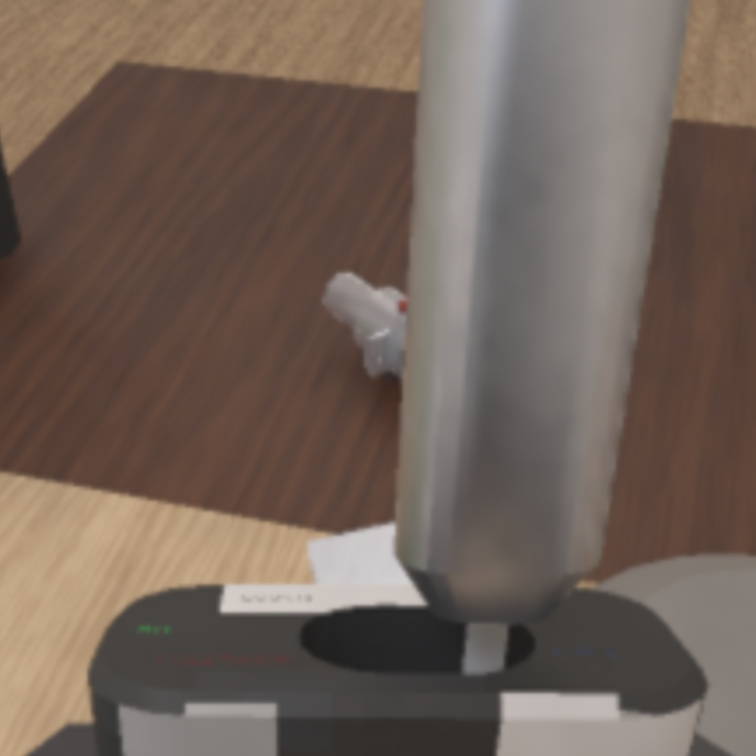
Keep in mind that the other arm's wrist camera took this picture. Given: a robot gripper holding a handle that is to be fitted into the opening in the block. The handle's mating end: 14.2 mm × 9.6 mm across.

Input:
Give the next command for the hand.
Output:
Tilt the handle's back end 2.7° toward the camera, pivoting on its leading end. Shift the handle 5.2 mm left and 1.6 mm away from the camera. Then slide it straight in.
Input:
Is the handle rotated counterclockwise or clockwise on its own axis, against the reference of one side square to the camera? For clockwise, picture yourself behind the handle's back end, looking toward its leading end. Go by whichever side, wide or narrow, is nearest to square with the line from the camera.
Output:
counterclockwise
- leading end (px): [489, 610]
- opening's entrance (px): [416, 636]
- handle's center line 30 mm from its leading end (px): [543, 98]
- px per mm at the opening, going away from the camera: 5.2
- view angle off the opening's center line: 67.2°
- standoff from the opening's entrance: 3.1 mm
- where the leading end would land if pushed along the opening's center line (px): [484, 649]
